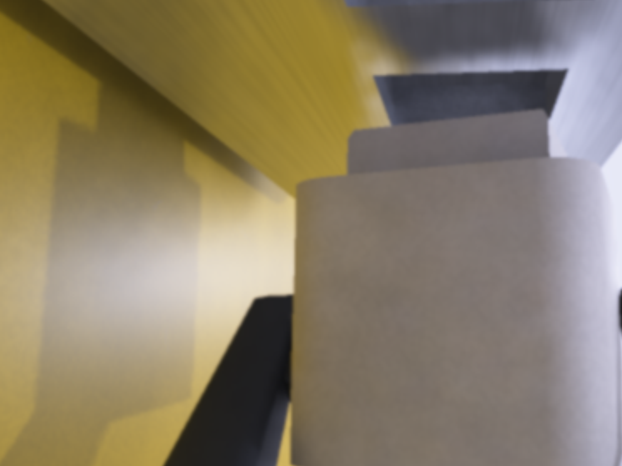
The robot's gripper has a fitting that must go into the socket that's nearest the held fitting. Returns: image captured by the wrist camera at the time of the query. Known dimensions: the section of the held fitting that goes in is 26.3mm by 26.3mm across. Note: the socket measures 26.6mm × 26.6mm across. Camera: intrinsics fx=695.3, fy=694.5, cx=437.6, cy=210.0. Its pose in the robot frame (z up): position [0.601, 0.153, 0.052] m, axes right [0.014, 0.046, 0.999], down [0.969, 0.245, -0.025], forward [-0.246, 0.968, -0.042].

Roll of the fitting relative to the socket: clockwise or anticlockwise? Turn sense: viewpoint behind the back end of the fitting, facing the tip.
Anticlockwise
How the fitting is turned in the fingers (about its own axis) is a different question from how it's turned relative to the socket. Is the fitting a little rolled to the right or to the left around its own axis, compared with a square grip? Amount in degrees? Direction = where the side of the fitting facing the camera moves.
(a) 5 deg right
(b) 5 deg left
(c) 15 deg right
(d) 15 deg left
d
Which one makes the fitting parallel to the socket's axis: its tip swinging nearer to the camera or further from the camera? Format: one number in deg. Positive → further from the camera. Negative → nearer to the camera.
0
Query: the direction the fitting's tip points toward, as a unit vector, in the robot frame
[-1.00, -0.07, 0.00]
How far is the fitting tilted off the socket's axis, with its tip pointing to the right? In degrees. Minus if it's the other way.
0
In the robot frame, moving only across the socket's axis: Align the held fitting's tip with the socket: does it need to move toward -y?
No
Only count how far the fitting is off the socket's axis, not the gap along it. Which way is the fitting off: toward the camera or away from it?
Toward the camera, 5.8 mm.
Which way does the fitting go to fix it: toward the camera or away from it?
Away from the camera, 5.8 mm.
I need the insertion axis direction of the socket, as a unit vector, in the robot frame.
[-1.00, -0.07, 0.00]
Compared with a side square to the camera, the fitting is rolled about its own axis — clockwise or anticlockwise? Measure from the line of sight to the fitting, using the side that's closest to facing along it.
Anticlockwise
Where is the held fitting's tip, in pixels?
[469, 145]
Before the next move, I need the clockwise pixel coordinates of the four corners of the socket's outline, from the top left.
[372, 75], [568, 68], [547, 127], [393, 132]
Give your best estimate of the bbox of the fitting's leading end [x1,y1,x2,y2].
[354, 109, 567, 171]
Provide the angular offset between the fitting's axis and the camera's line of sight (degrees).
74 deg
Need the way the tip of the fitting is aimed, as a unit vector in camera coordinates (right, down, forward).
[-0.02, -0.98, 0.18]
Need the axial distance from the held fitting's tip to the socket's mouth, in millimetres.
8.1 mm
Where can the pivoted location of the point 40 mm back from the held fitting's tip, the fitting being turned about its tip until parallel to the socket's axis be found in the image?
[477, 434]
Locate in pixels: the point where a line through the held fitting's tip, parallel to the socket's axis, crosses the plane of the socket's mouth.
[468, 91]
